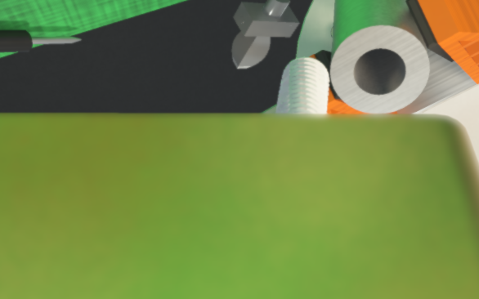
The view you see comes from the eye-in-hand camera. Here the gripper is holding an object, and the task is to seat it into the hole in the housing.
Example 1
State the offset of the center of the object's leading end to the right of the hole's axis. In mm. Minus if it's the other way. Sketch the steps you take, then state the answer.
Tip at (306, 77), hole at (379, 72)
Gap along the axis ≈ 3.0 mm
Pushed straight in, it lands at (307, 68)
Its miss has a component of 72.5 px to the left
Scale that way ≈ 5.76 px/mm
Offset = 72.5 / 5.76 = 12.6 mm
=> -12.6
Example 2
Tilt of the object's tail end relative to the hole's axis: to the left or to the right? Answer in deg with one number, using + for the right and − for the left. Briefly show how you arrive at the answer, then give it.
Tip at (306, 77)
10 mm back along its center line: (301, 109)
If it were straight, that would be at (301, 109)
The difference has a component of 0.0 px to the right
At about 6.43 px/mm, that's 0.0 / 6.43 = 0.0 mm
Its tail end leans asin(0.0 / 10) = 0° that way
=> 0
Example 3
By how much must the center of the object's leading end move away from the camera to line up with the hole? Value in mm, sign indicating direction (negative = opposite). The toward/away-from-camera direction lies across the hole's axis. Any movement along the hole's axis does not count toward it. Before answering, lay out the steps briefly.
Tip at (306, 77), hole at (379, 72)
Gap along the axis ≈ 3.0 mm
Pushed straight in, it lands at (307, 68)
Its miss has a component of 3.0 px nearer to the camera
Scale that way ≈ 5.15 px/mm
Offset = 3.0 / 5.15 = 0.6 mm
=> +0.6
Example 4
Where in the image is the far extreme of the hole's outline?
(377, 94)
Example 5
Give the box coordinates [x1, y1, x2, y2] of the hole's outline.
[353, 48, 405, 94]
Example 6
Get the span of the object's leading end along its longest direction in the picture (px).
45 px
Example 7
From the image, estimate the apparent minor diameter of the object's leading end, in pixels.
40 px
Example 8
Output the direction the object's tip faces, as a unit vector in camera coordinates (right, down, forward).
[0.04, -0.65, 0.76]
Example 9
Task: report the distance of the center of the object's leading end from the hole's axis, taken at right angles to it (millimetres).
12.6 mm
